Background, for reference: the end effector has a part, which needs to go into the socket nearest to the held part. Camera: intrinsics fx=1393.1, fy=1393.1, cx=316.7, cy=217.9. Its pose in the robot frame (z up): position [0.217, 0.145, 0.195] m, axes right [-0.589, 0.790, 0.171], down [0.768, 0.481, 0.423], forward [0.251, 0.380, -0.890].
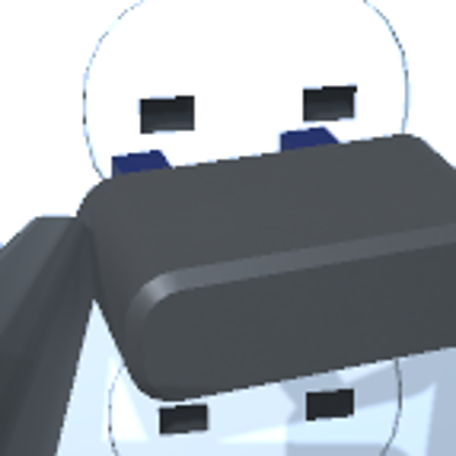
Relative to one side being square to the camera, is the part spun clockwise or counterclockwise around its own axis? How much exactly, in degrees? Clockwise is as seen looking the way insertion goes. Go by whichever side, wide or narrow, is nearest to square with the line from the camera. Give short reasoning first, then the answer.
Across its leading end, its midline runs from [111, 169] to [323, 138]
Square to the camera, that would run from [131, 220] to [307, 86]
So it's rolled about 32° clockwise
Answer: clockwise, 32°
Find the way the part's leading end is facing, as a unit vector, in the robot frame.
[0.10, -0.15, -0.98]
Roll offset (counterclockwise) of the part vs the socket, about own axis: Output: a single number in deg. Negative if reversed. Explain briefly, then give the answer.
Across its leading end, its midline runs from [111, 169] to [323, 138]
Matched to the socket, that would run from [111, 169] to [323, 138]
So it's rolled about 0°
Answer: 0
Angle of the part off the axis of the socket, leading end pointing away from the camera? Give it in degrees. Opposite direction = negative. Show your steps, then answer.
Leading end at [219, 153]
30 mm back along its center line: [297, 255]
If it were straight, that would be at [249, 258]
The difference has a component of 13.4 px away from the camera
At about 8.08 px/mm, that's 13.4 / 8.08 = 1.7 mm
Its rear end leans asin(1.7 / 30) = 3° that way, so its leading end points toward the camera
Answer: -3
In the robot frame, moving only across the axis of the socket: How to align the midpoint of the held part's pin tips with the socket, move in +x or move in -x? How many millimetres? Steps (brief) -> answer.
Move right ≈ 5.4 mm, along [-0.79, 0.62, 0.00]
Move away from the camera ≈ -0.6 mm, along [0.62, 0.79, 0.00]
x: 5.4 × -0.79 + -0.6 × 0.62 = -4.6 mm
Answer: -x, 4.6 mm
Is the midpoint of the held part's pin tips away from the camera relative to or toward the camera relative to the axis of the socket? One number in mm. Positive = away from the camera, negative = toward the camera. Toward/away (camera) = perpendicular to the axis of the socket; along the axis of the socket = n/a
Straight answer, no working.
0.6
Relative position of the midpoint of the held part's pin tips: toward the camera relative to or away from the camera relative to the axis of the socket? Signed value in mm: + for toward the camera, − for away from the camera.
-0.6
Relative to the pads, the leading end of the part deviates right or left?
left
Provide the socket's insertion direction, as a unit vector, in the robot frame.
[0.00, 0.00, -1.00]
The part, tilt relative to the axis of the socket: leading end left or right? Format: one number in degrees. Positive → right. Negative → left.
-10
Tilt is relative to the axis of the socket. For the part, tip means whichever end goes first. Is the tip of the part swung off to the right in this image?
No.
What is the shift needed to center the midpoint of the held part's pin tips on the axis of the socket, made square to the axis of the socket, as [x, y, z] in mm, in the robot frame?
[-4.7, 2.9, 0.0]
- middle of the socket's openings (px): [249, 109]
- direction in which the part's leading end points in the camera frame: [-0.34, -0.41, 0.84]
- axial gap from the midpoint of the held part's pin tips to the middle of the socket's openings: 9.9 mm
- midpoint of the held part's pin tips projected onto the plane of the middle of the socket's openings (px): [211, 125]
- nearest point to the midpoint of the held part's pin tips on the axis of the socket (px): [259, 136]
